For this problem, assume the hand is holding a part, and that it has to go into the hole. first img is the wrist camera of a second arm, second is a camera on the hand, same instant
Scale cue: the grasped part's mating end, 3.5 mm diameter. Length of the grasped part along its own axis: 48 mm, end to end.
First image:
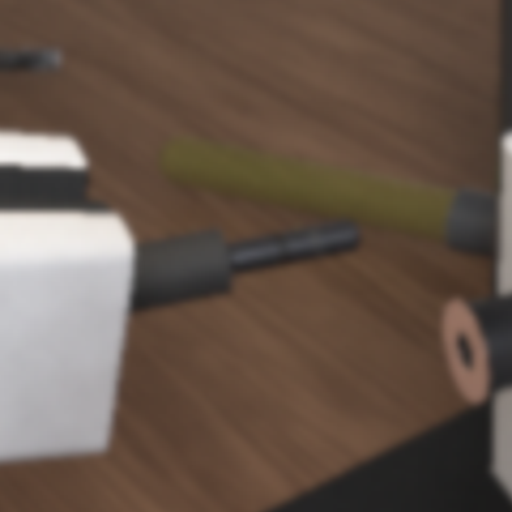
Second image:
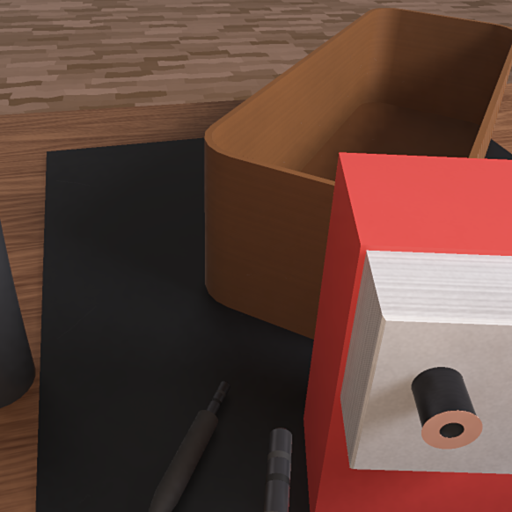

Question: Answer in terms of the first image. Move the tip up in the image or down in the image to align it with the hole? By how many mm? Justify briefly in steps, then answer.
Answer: Tip at x=356, y=234, hole at x=465, y=351
Gap along the axis ≈ 0.3 mm
Pushed straight in, it lands at x=359, y=233
Its miss has a component of 137.4 px up in the image
Scale that way ≈ 10.24 px/mm
Offset = 137.4 / 10.24 = 13.4 mm
=> down, 13.4 mm
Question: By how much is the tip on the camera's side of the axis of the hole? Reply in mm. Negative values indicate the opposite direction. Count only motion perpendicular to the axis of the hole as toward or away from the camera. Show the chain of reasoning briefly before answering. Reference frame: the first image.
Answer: The first image: tip at x=356, y=234, hole at x=465, y=351
The second image: tip at x=281, y=432, hole at x=451, y=430
Let g be the gap along the axis, d the offset away from the first image's camera, and s the offset downward in the first image
s ≈ -13.4 mm
In the first image it looks 8.2 mm out along the axis: 0.93 g + 0.36 d + 0.02 s = 8.2
In the second image it looks -25.0 mm across the axis (right is positive): -0.98 d + 0.18 s = -25.0
Solving: g = 0.2 mm, d = 23.0 mm
=> -23.0
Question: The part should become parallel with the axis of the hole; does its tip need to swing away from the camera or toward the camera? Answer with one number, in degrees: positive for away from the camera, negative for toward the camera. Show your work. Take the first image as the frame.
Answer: Tip at x=356, y=234
20 mm back along its center line: x=167, y=272
If it were straight, that would be at x=170, y=273
The difference has a component of 3.6 px away from the camera
At about 1.93 px/mm, that's 3.6 / 1.93 = 1.9 mm
Its back end leans asin(1.9 / 20) = 5° that way, so its tip points toward the camera
=> 5
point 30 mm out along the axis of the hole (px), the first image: x=139, y=431
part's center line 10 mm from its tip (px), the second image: x=276, y=495
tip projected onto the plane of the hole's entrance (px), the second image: x=281, y=430
